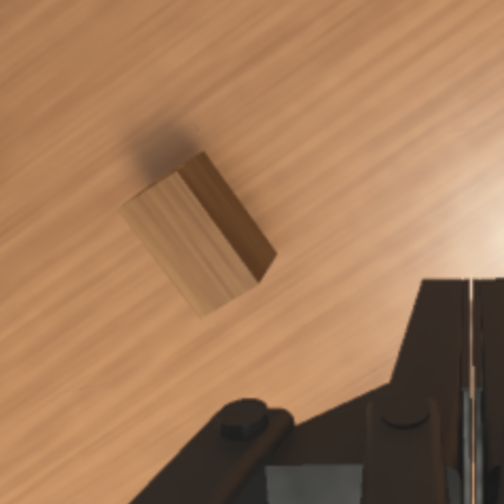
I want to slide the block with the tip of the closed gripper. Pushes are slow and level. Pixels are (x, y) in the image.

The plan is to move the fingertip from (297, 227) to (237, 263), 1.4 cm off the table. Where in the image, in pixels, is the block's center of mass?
(202, 232)

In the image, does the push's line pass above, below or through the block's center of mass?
Below it

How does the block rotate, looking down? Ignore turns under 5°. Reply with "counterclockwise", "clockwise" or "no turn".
clockwise
